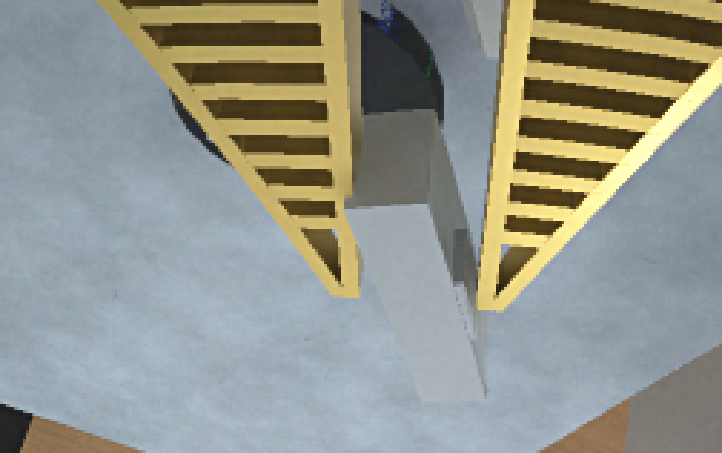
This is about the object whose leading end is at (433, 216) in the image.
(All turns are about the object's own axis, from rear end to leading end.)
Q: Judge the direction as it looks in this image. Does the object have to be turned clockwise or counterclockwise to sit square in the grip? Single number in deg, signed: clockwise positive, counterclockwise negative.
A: 13
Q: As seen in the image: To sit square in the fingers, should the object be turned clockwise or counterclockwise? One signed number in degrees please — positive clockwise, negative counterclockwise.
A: 13
